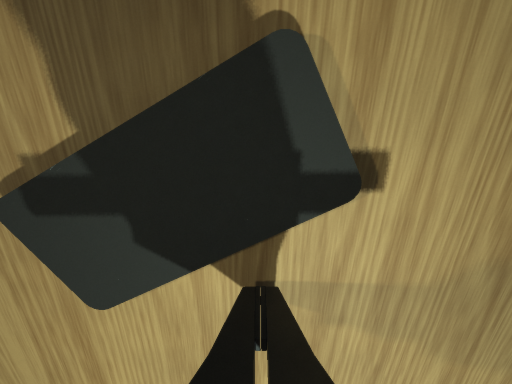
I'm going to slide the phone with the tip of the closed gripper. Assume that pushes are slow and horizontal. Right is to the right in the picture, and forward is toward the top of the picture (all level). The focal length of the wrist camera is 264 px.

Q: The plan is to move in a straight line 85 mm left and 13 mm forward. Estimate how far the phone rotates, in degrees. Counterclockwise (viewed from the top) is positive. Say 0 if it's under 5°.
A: -17
